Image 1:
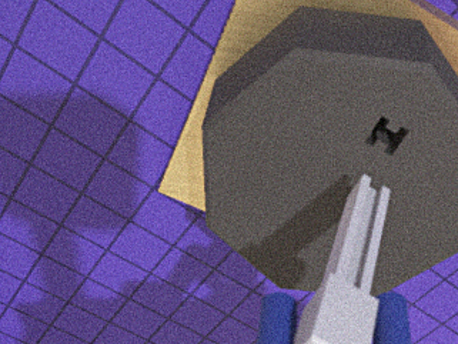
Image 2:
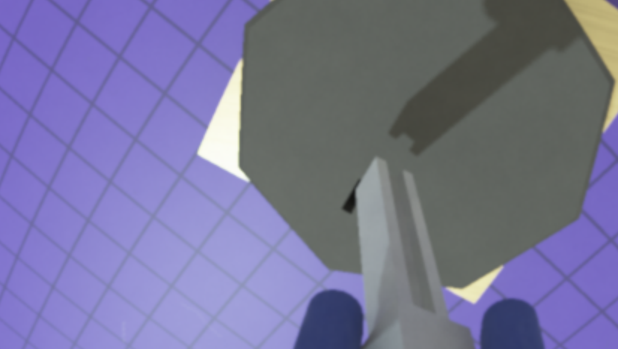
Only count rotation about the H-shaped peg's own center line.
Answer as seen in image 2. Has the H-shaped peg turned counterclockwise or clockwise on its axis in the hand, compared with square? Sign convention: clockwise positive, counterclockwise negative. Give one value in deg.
+30

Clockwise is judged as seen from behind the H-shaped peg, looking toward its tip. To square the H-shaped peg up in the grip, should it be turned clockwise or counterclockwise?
Counterclockwise
